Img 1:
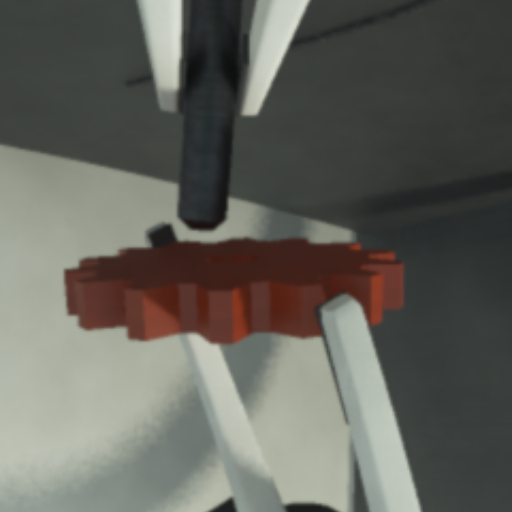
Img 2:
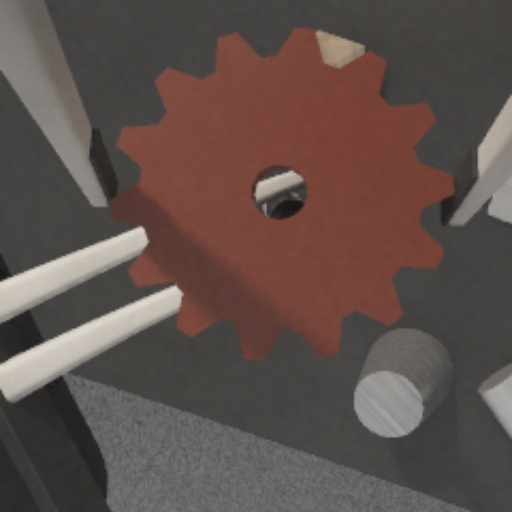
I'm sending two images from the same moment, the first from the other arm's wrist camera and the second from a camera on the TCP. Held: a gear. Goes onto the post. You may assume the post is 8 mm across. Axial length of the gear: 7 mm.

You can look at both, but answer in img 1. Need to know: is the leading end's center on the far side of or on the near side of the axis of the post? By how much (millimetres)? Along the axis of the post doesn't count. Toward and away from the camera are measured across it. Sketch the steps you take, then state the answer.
Leading end at (232, 258), post at (201, 229)
Gap along the axis ≈ 4.5 mm
Pushed straight on, it lands at (234, 231)
Its miss has a component of 0.4 px to the far side
Scale that way ≈ 0.94 px/mm
Offset = 0.4 / 0.94 = 0.4 mm
=> Far side, 0.4 mm
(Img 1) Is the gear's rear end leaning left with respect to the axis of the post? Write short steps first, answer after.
Leading end at (232, 258)
10 mm back along its center line: (235, 318)
If it were straight, that would be at (227, 317)
The difference has a component of 7.2 px right
At about 6.07 px/mm, that's 7.2 / 6.07 = 1.2 mm
Its rear end leans asin(1.2 / 10) = 7° that way, so its leading end points left
=> No
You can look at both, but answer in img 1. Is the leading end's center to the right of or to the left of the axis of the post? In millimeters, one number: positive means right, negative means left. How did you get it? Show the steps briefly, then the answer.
Leading end at (232, 258), post at (201, 229)
Gap along the axis ≈ 4.5 mm
Pushed straight on, it lands at (234, 231)
Its miss has a component of 33.9 px right
Scale that way ≈ 6.26 px/mm
Offset = 33.9 / 6.26 = 5.4 mm
=> 5.4
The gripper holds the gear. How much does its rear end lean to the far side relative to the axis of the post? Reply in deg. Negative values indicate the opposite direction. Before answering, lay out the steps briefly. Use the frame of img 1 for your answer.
Leading end at (232, 258)
10 mm back along its center line: (235, 318)
If it were straight, that would be at (227, 317)
The difference has a component of 0.6 px to the near side
At about 1.59 px/mm, that's 0.6 / 1.59 = 0.4 mm
Its rear end leans asin(0.4 / 10) = 2° that way, so its leading end points to the far side
=> -2
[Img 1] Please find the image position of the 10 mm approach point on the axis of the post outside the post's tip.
(196, 289)
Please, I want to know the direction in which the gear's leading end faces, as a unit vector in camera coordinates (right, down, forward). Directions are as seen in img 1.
[-0.06, -0.94, -0.33]
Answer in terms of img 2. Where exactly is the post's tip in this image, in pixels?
(293, 223)
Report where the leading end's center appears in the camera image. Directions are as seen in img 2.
(281, 194)
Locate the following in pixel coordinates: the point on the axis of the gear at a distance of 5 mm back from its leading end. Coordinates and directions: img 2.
(280, 192)
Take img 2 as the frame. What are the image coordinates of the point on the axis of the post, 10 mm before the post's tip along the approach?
(295, 227)
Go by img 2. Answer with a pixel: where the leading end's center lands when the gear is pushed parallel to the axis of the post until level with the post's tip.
(281, 194)
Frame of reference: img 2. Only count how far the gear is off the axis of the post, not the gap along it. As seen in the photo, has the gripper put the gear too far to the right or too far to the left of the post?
It has put it too far to the left.
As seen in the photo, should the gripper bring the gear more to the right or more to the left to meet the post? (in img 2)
It should bring it more to the right.
